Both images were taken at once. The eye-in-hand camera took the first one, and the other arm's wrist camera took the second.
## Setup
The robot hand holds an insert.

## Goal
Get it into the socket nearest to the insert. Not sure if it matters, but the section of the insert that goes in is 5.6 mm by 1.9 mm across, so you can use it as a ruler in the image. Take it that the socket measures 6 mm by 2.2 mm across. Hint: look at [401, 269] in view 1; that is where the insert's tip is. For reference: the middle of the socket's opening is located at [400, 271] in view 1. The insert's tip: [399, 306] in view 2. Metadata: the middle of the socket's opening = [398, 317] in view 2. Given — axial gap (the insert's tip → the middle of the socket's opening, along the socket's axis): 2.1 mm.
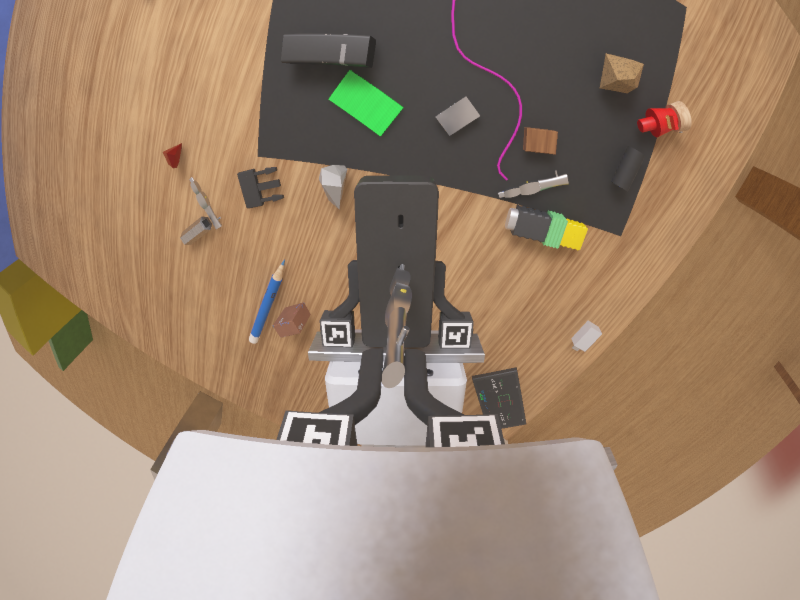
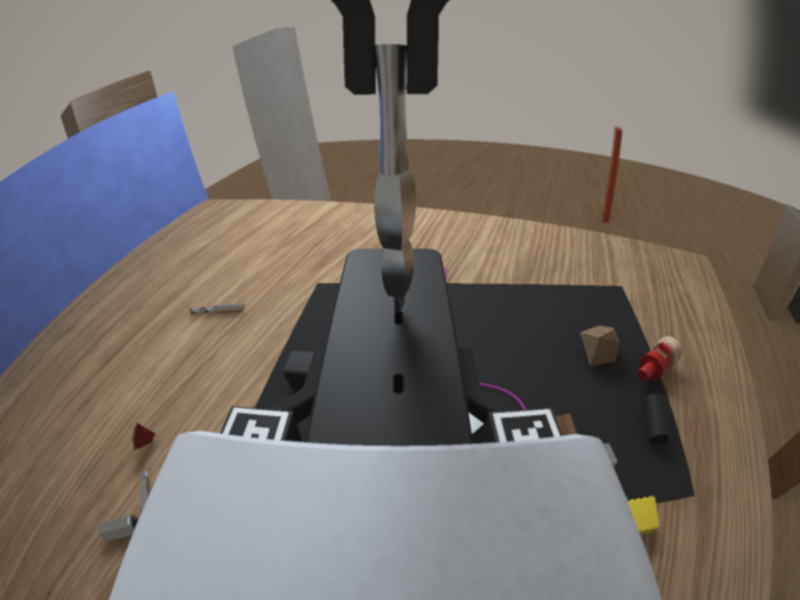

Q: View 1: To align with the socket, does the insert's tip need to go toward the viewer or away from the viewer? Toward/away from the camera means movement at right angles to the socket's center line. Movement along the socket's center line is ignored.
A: Away
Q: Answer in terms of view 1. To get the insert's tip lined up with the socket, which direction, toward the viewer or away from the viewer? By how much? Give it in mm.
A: Away, 2 mm
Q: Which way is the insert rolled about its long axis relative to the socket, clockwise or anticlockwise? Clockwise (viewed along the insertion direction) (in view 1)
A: Clockwise
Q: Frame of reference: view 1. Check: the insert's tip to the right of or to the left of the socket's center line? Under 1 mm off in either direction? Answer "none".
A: none
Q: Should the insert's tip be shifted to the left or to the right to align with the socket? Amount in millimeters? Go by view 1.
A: 0 mm
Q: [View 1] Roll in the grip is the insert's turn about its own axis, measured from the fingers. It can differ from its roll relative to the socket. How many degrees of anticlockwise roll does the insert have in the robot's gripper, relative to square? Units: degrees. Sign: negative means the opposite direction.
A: -19.0
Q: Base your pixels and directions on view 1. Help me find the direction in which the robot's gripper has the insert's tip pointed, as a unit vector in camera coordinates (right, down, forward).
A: [0.04, -0.51, 0.86]
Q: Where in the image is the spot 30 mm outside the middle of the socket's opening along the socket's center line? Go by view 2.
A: [398, 223]
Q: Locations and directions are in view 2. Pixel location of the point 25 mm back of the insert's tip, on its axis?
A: [396, 229]
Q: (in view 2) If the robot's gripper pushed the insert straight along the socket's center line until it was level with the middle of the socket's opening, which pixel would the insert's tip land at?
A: [399, 312]
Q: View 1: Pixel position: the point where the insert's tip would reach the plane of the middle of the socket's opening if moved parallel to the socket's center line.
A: [401, 267]
